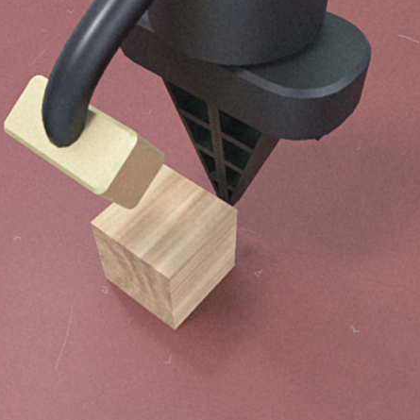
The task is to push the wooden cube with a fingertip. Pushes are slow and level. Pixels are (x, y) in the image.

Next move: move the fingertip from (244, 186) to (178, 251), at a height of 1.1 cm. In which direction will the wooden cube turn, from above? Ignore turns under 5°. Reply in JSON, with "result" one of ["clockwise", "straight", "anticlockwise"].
{"result": "straight"}
